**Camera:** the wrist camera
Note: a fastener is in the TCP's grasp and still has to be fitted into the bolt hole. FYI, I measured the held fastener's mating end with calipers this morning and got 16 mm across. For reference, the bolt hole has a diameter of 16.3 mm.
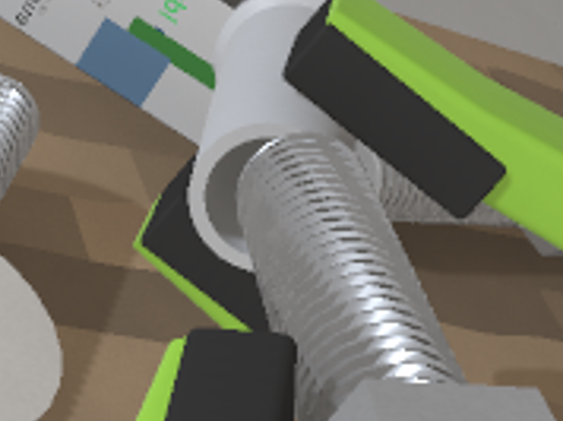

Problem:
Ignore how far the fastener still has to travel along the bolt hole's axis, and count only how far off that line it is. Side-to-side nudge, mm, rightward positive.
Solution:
-3.6 mm

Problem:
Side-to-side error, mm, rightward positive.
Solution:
3.6 mm

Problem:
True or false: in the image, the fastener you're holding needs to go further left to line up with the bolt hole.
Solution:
True

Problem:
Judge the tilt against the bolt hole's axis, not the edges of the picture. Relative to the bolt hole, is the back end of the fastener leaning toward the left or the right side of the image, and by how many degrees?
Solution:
Toward the right side, 11 degrees

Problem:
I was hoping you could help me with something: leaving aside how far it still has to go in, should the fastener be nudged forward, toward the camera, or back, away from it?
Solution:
back

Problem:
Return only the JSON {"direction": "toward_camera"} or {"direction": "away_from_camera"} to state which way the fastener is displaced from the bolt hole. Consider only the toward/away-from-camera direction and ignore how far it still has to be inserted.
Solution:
{"direction": "toward_camera"}

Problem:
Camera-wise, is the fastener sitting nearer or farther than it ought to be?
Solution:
nearer
